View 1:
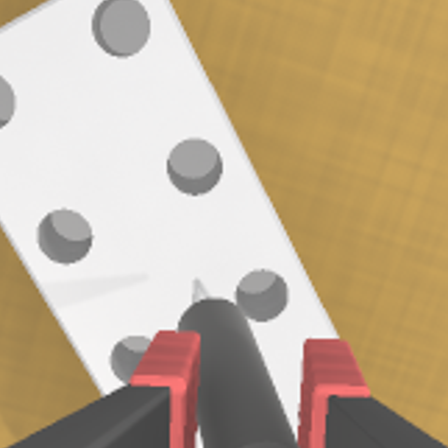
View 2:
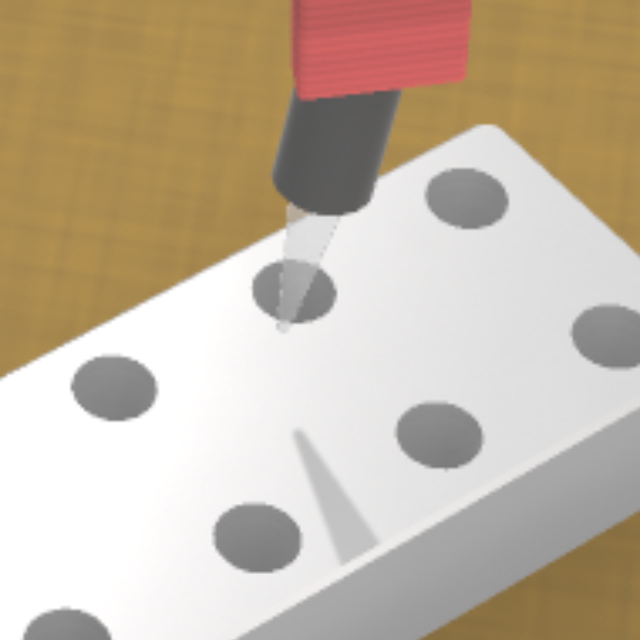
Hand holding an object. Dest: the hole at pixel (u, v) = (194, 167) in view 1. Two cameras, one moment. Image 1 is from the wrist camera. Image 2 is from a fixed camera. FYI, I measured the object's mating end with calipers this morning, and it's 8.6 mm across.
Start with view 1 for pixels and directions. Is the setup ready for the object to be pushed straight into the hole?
No. Swing the object's tail end 5° left and 7° up in the image, pivoting on its tip. Shift the object 24.2 mm up in the image. Then guide it straight in.
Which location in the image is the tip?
[197, 282]
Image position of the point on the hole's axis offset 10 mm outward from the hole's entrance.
[195, 173]
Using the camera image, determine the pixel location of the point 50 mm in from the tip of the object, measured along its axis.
[227, 377]
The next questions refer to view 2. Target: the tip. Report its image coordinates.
[282, 329]
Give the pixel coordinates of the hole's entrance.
[114, 387]
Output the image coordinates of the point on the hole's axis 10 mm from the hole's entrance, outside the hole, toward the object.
[119, 343]
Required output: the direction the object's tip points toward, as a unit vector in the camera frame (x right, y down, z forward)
[-0.11, 0.69, 0.72]
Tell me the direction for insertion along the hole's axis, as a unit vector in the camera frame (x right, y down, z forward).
[0.00, 0.61, 0.79]
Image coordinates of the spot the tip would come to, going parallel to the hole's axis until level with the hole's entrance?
[275, 373]
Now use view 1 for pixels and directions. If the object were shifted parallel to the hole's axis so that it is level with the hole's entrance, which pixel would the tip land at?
[196, 272]
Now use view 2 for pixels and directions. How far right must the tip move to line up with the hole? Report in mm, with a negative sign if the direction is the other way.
-23.2
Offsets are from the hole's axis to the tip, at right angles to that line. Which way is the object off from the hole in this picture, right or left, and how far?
Right, 23.2 mm
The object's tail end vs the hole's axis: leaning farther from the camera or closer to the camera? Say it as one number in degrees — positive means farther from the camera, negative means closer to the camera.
7
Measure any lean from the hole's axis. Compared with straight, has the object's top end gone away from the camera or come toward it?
Away
